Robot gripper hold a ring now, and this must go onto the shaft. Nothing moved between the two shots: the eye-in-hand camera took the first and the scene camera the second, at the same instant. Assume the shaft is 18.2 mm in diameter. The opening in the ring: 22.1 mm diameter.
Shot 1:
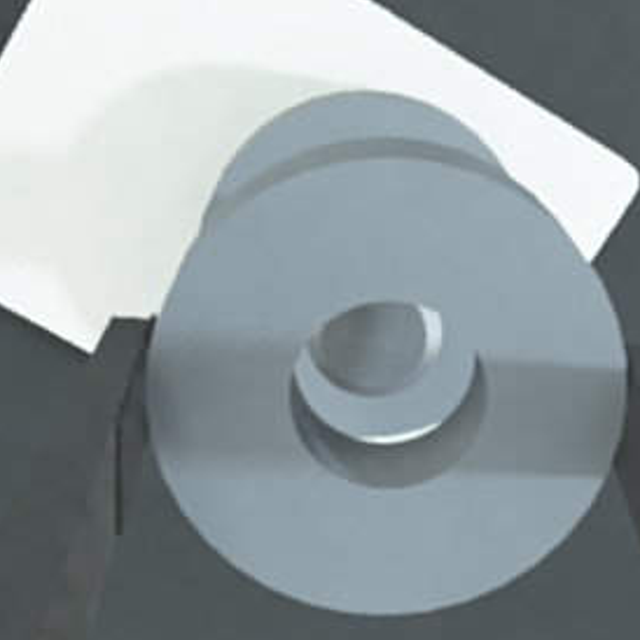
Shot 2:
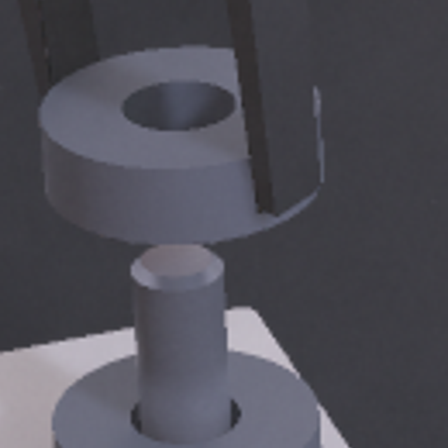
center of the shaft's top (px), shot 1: [373, 337]
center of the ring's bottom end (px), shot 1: [384, 356]
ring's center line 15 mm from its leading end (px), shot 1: [388, 394]
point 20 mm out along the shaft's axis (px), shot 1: [377, 381]
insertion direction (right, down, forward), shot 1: [-0.07, -0.30, 0.95]
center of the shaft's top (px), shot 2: [176, 259]
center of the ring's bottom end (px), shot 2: [183, 180]
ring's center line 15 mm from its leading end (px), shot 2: [179, 110]
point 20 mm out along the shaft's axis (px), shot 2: [171, 168]
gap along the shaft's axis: 17 mm
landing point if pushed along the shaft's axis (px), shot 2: [187, 256]
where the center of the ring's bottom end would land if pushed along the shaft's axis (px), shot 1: [380, 321]

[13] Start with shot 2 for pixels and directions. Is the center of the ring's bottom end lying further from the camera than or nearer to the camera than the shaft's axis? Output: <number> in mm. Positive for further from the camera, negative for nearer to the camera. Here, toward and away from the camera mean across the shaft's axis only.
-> 1

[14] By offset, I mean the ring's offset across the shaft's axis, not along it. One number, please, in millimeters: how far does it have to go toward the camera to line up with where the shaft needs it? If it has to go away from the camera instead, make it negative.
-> +1 mm
